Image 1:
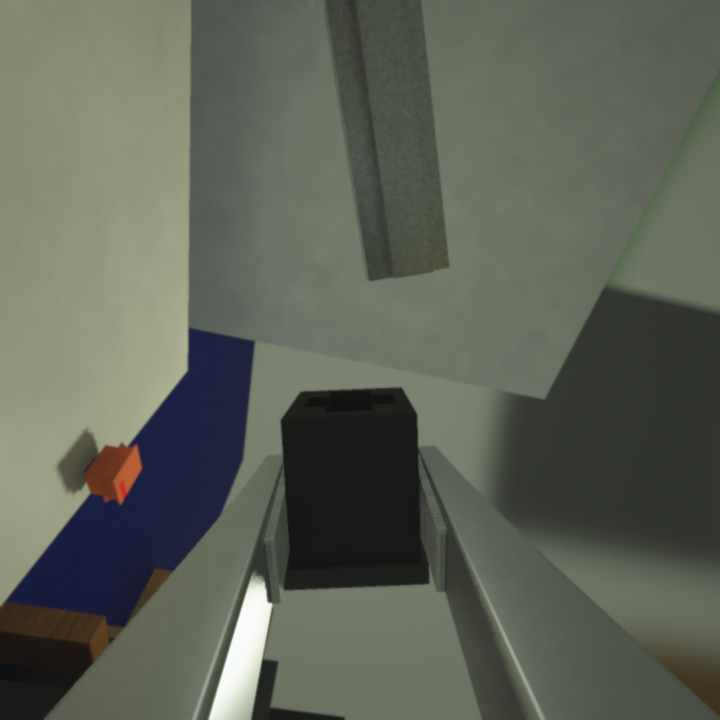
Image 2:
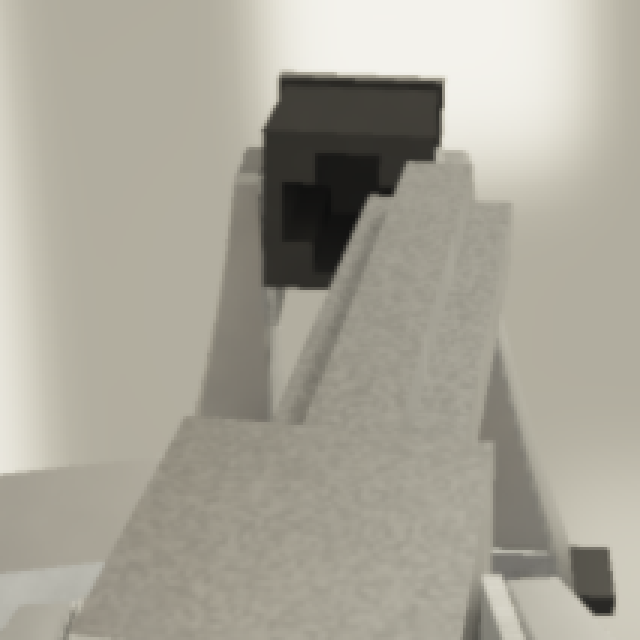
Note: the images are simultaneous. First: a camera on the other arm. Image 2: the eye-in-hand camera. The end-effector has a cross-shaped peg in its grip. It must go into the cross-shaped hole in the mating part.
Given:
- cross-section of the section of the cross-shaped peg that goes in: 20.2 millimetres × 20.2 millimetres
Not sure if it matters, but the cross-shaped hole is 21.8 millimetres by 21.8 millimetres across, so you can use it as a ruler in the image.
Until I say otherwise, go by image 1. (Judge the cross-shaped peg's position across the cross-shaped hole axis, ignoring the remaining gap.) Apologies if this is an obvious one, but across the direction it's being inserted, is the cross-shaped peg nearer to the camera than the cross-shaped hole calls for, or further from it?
further
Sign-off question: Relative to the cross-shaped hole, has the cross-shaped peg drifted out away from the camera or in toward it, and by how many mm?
Out away from the camera, 10.2 mm
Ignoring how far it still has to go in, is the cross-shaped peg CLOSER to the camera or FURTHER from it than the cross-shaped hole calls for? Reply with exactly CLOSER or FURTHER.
FURTHER
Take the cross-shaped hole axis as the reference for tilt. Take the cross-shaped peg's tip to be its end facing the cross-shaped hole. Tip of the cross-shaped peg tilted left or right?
Right
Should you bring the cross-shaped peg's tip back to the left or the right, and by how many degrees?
The left, 7°
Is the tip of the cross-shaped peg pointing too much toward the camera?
No
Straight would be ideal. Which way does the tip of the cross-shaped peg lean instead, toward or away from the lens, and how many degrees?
Away from the lens, 8°
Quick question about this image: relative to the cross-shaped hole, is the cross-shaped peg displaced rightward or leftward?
It's displaced rightward.
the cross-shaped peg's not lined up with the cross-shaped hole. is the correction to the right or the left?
to the left
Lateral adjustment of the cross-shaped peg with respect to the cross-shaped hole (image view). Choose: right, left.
Left
